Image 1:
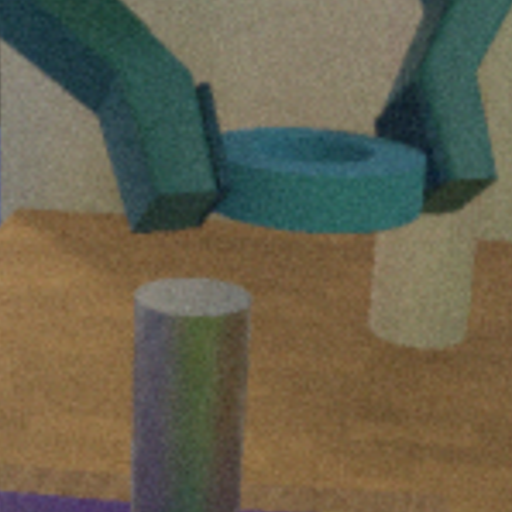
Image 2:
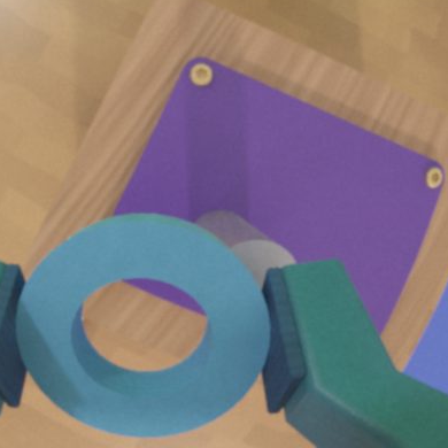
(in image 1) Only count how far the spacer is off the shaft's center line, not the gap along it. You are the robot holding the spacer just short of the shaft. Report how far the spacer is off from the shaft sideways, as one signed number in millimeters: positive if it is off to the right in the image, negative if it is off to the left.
+16 mm

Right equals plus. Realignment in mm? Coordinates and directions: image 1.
-16 mm

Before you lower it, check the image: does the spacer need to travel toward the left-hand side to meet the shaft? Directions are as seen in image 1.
Yes

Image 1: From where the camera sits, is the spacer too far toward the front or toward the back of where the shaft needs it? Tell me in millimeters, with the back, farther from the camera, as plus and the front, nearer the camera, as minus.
+8 mm

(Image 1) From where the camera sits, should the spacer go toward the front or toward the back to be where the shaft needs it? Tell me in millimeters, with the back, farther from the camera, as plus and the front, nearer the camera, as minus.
-8 mm
